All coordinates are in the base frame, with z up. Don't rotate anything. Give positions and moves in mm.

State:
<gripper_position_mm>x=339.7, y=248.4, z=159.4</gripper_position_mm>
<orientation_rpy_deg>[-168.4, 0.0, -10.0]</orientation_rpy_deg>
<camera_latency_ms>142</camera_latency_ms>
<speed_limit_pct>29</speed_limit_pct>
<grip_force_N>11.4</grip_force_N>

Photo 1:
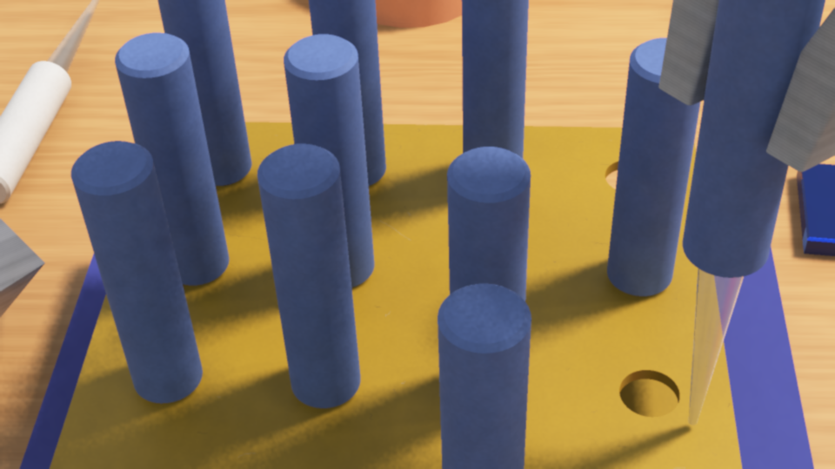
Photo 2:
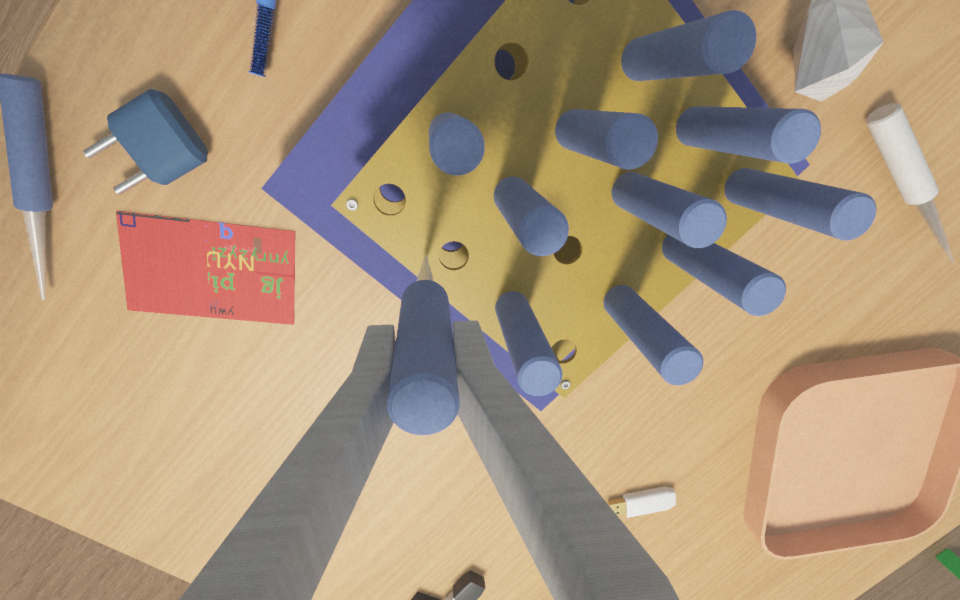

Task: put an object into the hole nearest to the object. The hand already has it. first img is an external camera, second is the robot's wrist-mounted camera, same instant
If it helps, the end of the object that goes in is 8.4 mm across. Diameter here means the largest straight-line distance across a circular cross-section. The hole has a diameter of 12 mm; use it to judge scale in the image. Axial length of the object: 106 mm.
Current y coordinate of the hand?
248.4
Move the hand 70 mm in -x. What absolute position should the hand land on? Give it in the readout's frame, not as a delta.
x=269.7, y=248.4, z=159.4
